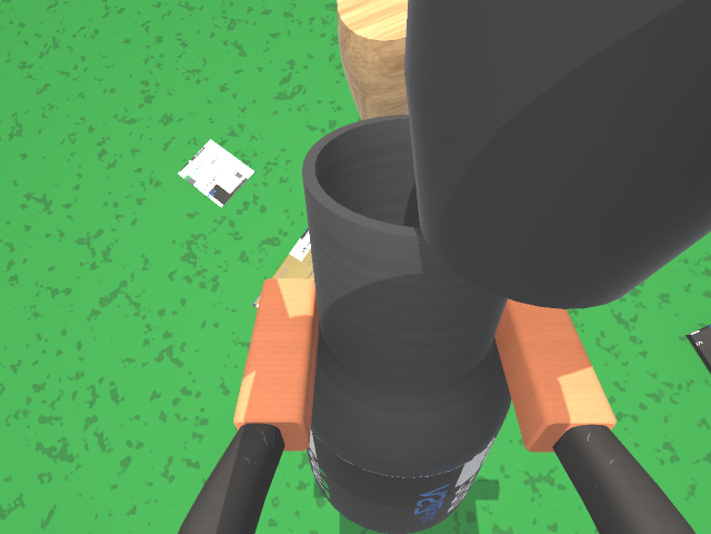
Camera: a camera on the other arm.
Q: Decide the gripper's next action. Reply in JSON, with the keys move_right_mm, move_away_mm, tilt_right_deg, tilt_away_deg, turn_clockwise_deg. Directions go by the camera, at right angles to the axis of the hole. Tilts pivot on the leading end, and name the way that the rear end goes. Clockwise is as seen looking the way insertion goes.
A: {"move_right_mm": -15.0, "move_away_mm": 15.4, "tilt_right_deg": -3, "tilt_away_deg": 0, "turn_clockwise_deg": 0}
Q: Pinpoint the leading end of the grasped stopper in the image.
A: (525, 228)
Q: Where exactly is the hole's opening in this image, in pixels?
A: (421, 163)
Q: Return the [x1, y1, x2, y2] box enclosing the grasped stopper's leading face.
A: [419, 172, 642, 308]
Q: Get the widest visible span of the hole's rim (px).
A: 219
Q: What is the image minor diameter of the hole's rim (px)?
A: 109
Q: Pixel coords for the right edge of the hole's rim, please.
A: (533, 177)
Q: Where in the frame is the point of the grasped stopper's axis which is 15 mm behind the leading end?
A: (580, 98)
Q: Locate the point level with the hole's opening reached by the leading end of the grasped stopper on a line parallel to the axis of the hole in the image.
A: (521, 240)
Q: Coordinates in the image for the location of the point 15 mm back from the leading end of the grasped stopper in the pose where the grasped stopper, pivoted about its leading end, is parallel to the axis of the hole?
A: (571, 97)
